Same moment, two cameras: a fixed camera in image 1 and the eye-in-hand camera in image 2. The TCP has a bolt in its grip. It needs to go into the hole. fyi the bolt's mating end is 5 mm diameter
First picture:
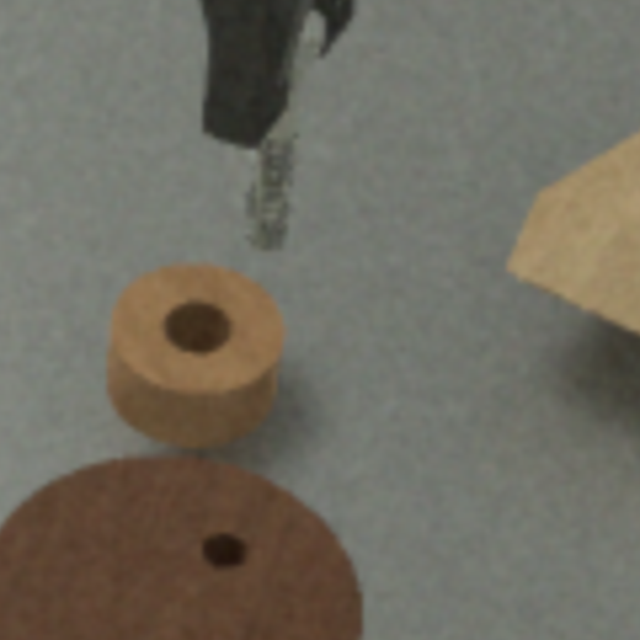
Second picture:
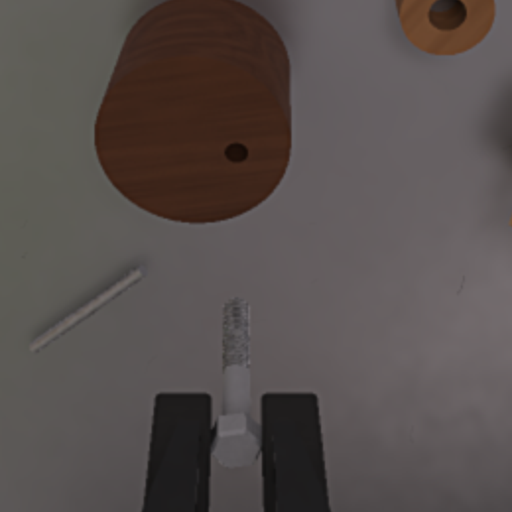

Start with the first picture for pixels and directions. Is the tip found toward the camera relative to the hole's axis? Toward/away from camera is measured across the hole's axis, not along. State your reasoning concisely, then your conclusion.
The first picture: tip at (265, 239), hole at (224, 551)
The second picture: tip at (236, 306), hole at (236, 152)
Let g be the gap along the axis, d the offset away from the first picture's camera, and s the offset to the right in the first picture
s ≈ -0.3 mm
In the first picture it looks 37.1 mm out along the axis: 0.64 g + 0.77 d = 37.1
In the second picture it looks 29.3 mm out along the axis: 0.56 g - 0.34 d + 0.75 s = 29.3
Solving: g = 54.5 mm, d = 2.9 mm
=> no
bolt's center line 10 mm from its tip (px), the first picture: (272, 175)
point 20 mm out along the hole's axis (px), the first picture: (238, 449)
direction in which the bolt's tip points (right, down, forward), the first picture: [0.02, 0.60, 0.80]
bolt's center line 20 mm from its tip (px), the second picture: (236, 386)
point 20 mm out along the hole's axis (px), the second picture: (231, 202)
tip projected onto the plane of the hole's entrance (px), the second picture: (247, 148)
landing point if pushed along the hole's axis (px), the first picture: (224, 532)
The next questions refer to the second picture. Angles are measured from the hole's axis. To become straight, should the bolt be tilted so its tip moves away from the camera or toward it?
It should be tilted so its tip moves toward the camera.
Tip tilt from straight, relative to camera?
3° away from the camera.
